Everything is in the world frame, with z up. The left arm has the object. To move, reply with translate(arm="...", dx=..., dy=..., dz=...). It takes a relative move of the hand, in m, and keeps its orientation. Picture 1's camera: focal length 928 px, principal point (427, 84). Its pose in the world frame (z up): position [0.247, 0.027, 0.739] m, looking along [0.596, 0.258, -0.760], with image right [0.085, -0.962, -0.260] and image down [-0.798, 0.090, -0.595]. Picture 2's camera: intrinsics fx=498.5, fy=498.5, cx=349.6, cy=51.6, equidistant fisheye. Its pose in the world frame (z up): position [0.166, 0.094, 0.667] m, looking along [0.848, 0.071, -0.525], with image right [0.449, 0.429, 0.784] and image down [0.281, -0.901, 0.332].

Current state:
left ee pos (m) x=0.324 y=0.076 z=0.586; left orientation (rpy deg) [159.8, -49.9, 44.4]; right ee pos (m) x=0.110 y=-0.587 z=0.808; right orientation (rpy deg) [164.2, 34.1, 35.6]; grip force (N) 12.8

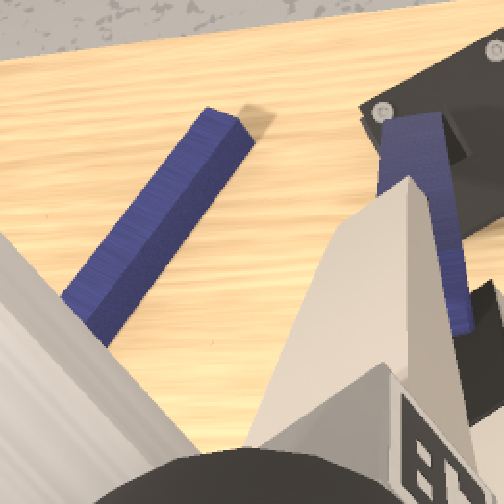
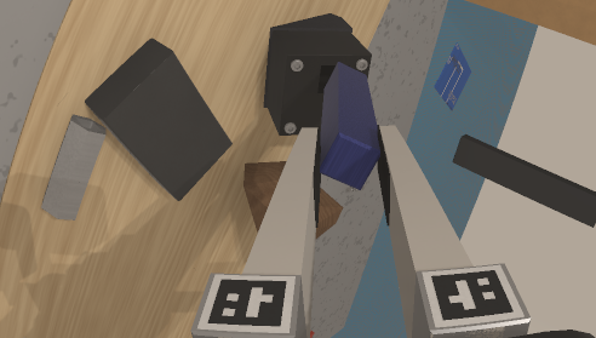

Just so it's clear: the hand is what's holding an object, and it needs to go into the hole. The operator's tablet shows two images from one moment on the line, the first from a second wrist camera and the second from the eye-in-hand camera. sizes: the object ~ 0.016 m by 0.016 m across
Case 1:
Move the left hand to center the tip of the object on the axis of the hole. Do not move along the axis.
translate(arm="left", dx=0.002, dy=-0.005, dz=-0.001)
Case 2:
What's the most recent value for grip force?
12.8 N
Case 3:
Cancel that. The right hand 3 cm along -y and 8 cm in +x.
translate(arm="right", dx=0.080, dy=-0.030, dz=0.000)
